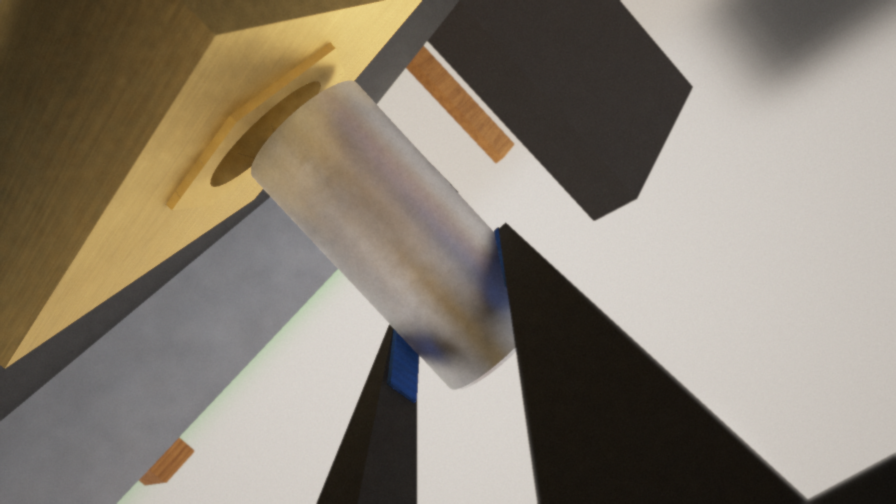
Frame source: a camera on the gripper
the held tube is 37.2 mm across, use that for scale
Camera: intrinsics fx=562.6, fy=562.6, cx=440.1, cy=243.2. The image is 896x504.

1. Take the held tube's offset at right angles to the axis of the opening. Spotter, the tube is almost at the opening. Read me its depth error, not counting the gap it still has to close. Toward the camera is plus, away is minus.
-5.9 mm

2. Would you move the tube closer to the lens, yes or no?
Yes

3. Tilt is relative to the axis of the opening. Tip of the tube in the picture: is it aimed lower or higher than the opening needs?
higher

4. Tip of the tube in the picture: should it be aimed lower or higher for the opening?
lower

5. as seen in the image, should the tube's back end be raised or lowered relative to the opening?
it should be raised.

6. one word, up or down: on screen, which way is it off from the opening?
up

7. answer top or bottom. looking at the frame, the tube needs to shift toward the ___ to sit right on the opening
bottom

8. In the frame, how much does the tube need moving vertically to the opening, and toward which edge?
7.8 mm, toward the bottom edge

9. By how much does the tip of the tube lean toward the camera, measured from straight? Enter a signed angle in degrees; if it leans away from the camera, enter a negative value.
-7°

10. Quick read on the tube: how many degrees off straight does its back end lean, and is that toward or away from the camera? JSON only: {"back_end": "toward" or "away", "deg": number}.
{"back_end": "toward", "deg": 7}
